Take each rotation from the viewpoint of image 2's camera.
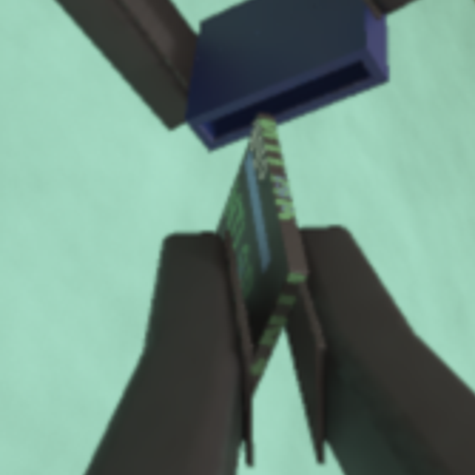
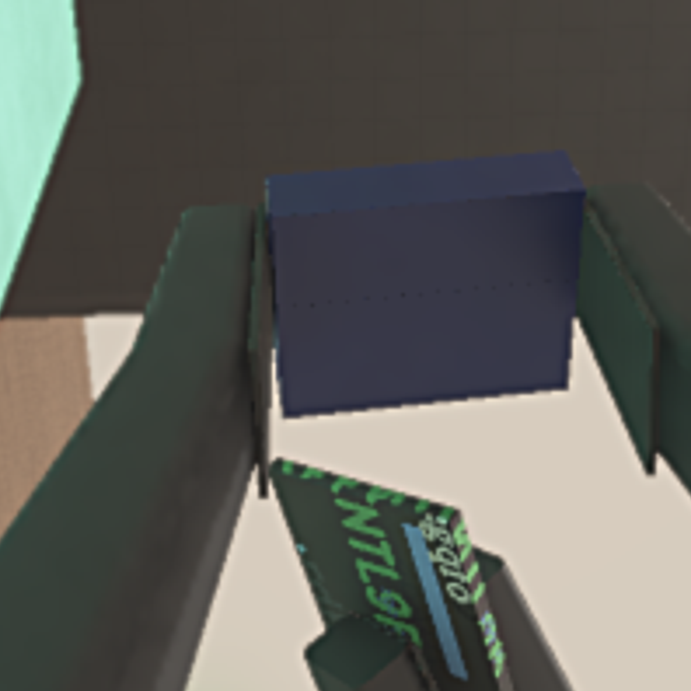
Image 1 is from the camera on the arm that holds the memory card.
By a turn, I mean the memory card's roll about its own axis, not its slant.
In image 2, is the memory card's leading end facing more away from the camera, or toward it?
Toward
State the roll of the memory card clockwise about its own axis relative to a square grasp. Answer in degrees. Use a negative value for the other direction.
-18
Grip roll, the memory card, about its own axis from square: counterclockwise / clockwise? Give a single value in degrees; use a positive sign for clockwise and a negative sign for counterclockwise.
-18
